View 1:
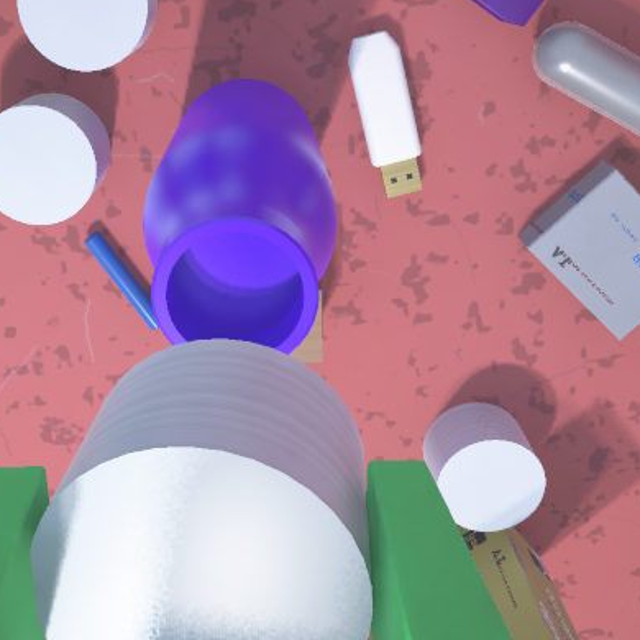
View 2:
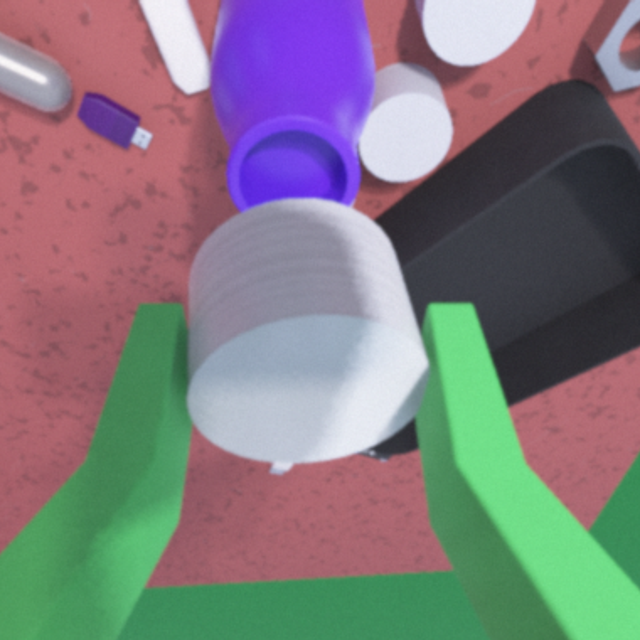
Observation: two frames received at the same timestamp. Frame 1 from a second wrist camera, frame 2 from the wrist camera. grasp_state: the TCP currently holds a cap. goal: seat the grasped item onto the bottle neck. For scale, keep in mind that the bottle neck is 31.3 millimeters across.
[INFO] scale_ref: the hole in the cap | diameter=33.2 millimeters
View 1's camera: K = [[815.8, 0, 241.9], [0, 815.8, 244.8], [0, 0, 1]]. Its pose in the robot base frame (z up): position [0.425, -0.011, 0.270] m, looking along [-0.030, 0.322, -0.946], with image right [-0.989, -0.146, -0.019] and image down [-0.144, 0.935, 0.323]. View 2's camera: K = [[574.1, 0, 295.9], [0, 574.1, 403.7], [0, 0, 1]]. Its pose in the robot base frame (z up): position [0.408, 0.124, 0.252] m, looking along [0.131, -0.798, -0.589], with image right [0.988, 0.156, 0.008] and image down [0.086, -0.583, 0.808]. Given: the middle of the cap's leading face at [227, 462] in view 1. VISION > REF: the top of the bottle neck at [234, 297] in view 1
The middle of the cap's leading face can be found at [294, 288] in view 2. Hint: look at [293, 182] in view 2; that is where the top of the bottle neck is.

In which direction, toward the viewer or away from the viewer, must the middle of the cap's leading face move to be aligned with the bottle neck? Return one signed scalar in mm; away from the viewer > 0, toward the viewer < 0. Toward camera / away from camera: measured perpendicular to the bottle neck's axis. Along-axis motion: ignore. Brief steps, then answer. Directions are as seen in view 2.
View 2: leading end at [294, 288], bottle neck at [293, 182]
View 1: leading end at [227, 462], bottle neck at [234, 297]
Let g be the gap along the axis, d the offset away from view 2's camera, and s the offset to the right in view 2
s ≈ 0.0 mm
In view 2 it looks 17.9 mm out along the axis: 0.54 g + 0.84 d = 17.9
In view 1 it looks 22.6 mm out along the axis: 0.38 g - 0.92 d + 0.07 s = 22.6
Solving: g = 43.4 mm, d = -6.6 mm
So: 6.6
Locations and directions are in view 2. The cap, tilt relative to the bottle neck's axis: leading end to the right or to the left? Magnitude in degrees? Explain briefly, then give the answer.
Leading end at [294, 288]
20 mm back along its center line: [306, 373]
If it were straight, that would be at [294, 373]
The difference has a component of 11.4 px to the right
At about 6.18 px/mm, that's 11.4 / 6.18 = 1.8 mm
Its tail end leans asin(1.8 / 20) = 5° that way, so its leading end points to the left
So: left, 5°
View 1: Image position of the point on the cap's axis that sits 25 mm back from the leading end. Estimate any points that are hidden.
[197, 593]
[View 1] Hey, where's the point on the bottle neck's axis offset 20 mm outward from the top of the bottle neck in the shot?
[231, 345]
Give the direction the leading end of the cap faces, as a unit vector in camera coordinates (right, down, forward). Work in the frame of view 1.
[0.11, -0.32, 0.94]
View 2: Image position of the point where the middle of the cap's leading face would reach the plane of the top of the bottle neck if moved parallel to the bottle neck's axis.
[293, 156]
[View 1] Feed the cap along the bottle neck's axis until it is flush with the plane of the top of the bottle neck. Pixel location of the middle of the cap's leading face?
[235, 330]
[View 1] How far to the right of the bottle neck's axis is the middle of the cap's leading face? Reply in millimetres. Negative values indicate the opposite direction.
0.5
